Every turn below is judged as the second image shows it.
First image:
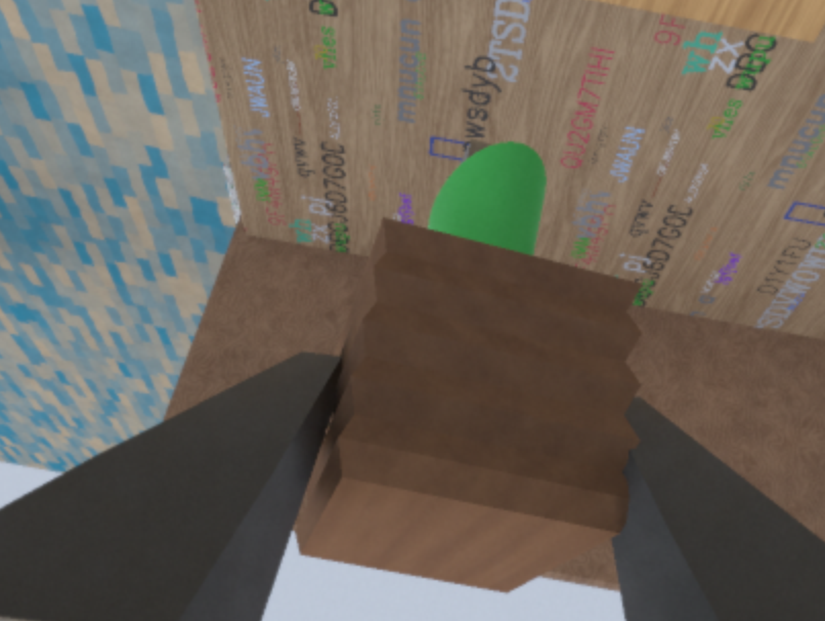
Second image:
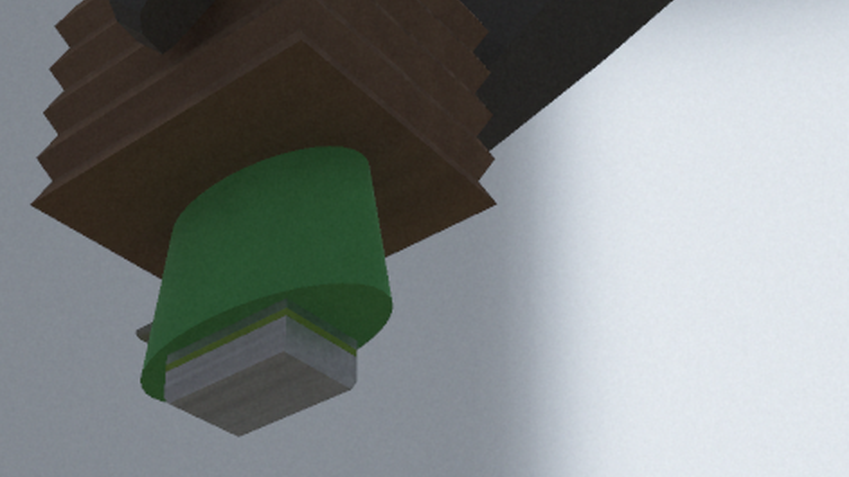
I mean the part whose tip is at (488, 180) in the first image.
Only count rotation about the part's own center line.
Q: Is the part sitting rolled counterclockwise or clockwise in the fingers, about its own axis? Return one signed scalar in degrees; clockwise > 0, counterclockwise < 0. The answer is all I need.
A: -11
